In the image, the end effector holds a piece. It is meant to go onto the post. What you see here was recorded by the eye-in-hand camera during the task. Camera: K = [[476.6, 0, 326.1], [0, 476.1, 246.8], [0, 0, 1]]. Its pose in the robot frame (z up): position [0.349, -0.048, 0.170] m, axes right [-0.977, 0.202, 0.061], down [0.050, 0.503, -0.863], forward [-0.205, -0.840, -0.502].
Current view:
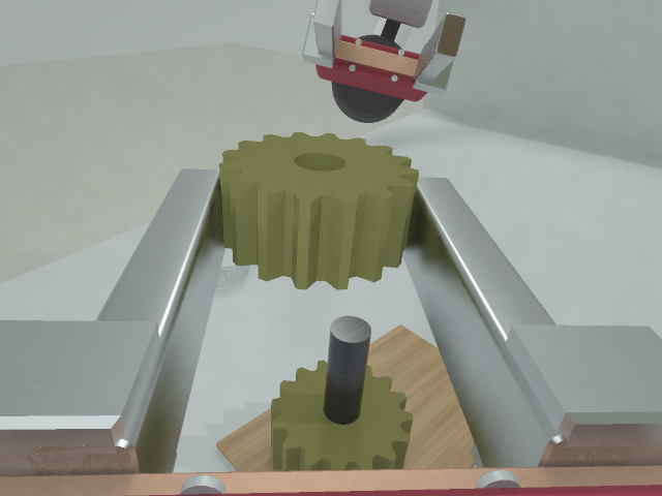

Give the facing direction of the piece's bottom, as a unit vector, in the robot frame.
[0.00, 0.00, -1.00]
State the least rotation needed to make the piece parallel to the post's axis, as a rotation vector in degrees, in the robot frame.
[0, 0, 0]
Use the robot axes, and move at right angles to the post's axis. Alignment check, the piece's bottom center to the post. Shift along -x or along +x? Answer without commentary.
-x
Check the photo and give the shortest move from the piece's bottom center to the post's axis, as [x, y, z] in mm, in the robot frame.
[-13.7, 1.5, 0.0]
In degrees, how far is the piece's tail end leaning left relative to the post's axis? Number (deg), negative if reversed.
-0.3
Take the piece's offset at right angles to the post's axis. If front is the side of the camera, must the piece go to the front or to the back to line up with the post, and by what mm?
To the back, 2.1 mm.
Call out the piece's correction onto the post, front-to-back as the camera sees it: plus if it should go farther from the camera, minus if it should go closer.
+2.1 mm
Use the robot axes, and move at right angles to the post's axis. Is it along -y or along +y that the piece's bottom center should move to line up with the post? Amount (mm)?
+y, 1.5 mm
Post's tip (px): (350, 328)
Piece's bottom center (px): (315, 238)
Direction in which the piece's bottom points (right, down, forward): [-0.07, 0.86, 0.50]
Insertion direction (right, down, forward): [-0.06, 0.86, 0.50]
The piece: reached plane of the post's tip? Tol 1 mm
No
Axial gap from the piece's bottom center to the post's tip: 34.9 mm
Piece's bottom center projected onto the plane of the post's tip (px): (310, 329)
